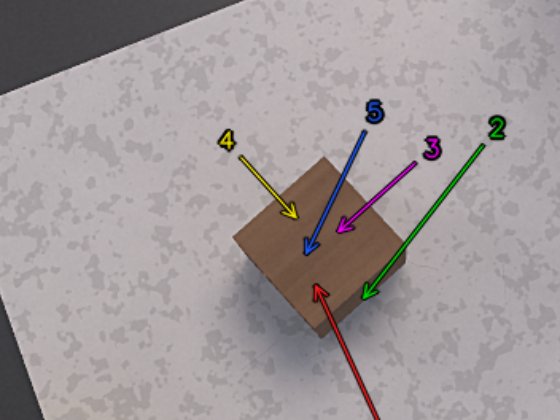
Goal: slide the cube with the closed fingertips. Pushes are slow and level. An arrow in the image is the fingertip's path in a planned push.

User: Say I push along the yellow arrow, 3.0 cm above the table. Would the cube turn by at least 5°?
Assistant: No
